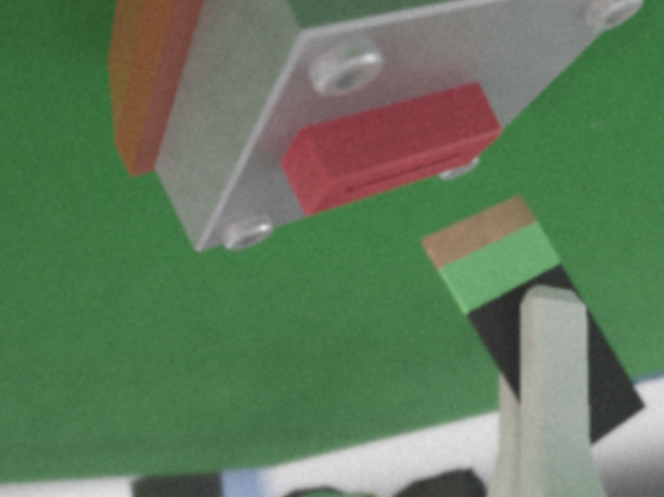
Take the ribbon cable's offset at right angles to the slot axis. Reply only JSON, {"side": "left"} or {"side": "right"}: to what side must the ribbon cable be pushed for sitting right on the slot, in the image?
{"side": "left"}

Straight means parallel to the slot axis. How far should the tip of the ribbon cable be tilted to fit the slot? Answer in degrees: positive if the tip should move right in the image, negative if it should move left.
+4.6°

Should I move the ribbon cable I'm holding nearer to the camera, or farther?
I should move it nearer.

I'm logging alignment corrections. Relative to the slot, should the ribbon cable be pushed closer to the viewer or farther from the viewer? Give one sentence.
It should be pushed closer to the viewer.
